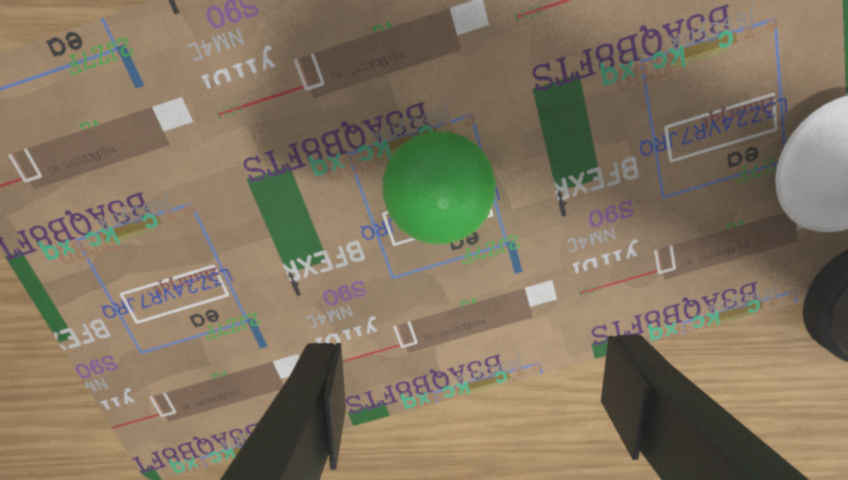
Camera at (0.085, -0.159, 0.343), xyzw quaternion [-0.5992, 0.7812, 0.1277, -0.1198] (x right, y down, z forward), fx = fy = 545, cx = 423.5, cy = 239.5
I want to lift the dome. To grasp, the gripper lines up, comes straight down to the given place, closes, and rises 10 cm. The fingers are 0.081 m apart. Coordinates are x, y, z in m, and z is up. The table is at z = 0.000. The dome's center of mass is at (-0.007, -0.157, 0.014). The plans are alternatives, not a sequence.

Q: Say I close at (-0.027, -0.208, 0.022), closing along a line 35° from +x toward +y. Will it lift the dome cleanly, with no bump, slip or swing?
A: No

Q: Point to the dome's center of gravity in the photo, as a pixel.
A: (440, 193)

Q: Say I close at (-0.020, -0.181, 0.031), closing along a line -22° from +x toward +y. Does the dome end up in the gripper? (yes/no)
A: no
